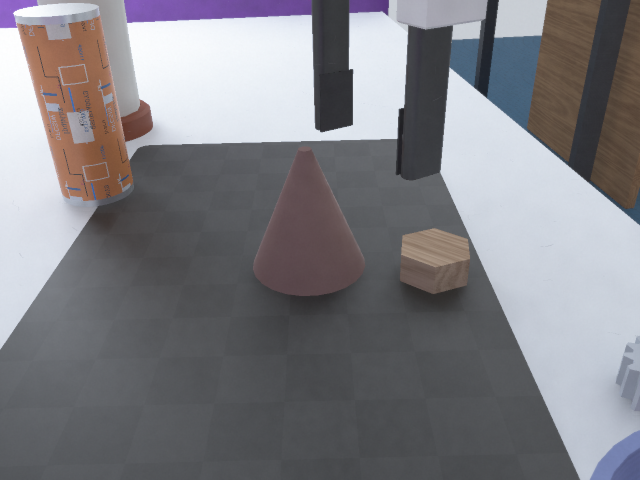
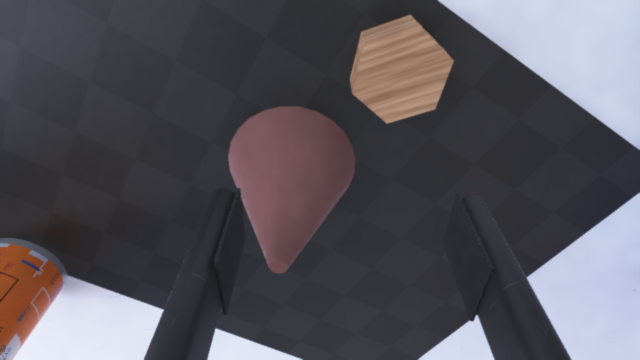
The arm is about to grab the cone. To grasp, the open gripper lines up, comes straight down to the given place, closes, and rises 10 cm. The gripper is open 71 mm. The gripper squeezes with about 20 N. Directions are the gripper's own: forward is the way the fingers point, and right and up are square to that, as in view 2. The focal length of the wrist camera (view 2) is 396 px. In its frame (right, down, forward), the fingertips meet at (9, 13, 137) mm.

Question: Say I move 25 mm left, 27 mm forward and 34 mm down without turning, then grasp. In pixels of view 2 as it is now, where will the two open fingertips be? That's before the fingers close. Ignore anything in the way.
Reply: (205, 233) and (363, 237)

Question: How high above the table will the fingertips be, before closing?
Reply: 51 mm

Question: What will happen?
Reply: It's held firmly, and lifts cleanly.

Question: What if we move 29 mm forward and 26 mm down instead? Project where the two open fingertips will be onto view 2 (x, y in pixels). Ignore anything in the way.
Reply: (259, 219) and (419, 223)

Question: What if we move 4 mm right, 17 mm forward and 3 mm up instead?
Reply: (259, 180) and (448, 186)
